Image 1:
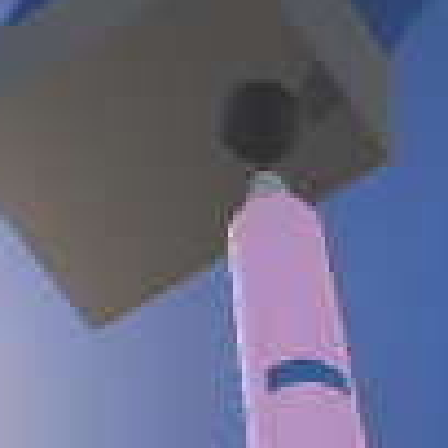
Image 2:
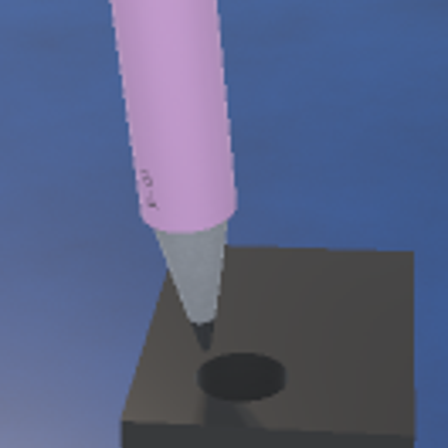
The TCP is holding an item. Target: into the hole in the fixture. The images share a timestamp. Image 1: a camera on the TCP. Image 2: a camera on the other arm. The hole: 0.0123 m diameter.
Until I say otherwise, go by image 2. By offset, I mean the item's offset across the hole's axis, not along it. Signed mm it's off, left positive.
4.7 mm
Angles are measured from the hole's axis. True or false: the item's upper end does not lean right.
true
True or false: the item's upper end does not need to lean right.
false
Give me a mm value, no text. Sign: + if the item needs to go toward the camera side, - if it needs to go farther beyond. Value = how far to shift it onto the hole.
3.1
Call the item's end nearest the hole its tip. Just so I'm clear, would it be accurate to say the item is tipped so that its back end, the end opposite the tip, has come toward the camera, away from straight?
Yes
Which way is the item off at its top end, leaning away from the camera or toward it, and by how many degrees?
Toward the camera, 5.0°
